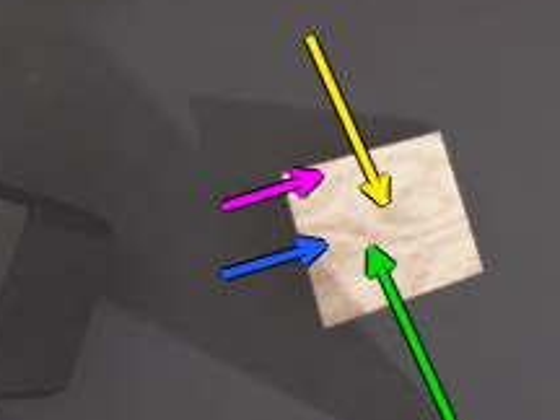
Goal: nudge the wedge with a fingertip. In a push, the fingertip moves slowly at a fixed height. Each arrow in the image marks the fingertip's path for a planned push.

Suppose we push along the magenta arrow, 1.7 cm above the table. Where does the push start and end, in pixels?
From (225, 206) to (317, 176)

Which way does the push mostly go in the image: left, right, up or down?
right

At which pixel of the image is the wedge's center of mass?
(364, 229)

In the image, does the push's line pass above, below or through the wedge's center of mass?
Above it

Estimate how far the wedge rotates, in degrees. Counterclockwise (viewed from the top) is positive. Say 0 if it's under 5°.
-23
